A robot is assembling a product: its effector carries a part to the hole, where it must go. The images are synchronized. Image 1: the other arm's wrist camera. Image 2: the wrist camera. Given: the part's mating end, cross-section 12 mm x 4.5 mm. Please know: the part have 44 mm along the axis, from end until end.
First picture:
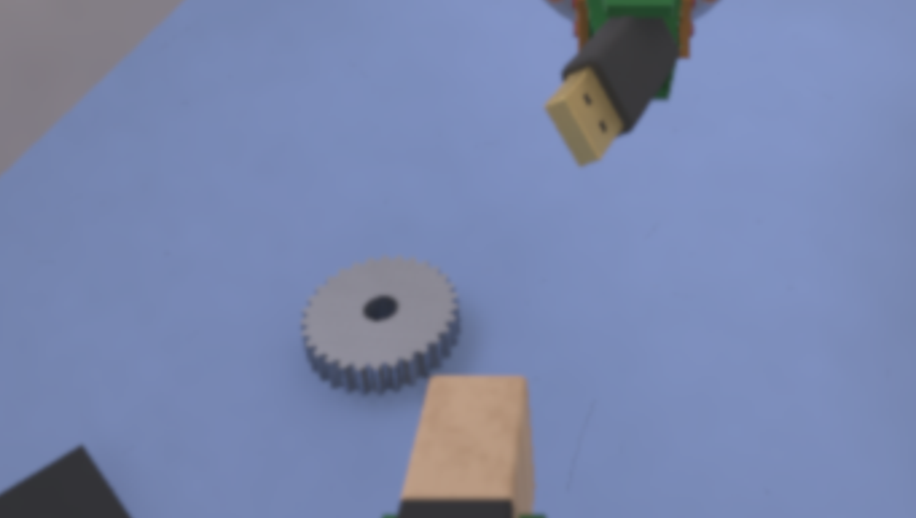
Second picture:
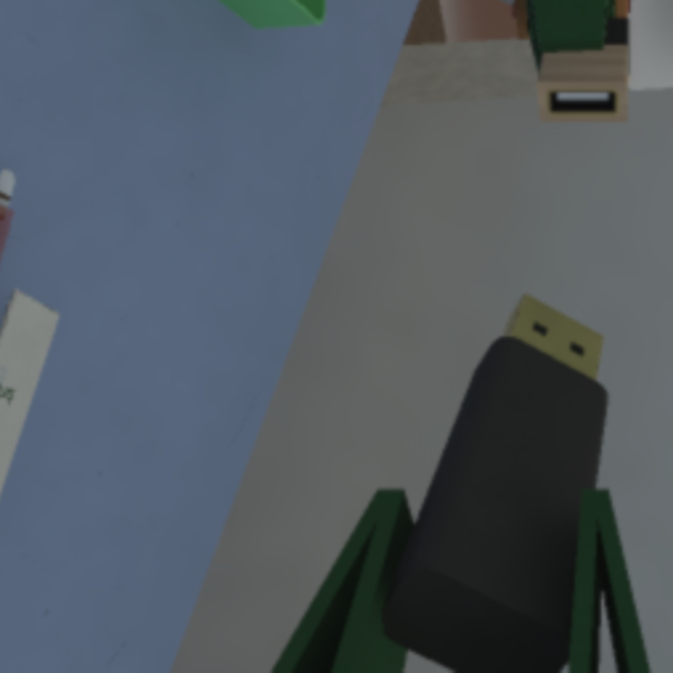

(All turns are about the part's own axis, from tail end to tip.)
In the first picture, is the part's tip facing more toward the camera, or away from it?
toward
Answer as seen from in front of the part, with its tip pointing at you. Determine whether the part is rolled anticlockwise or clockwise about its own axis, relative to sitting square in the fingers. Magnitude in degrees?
anticlockwise, 31°
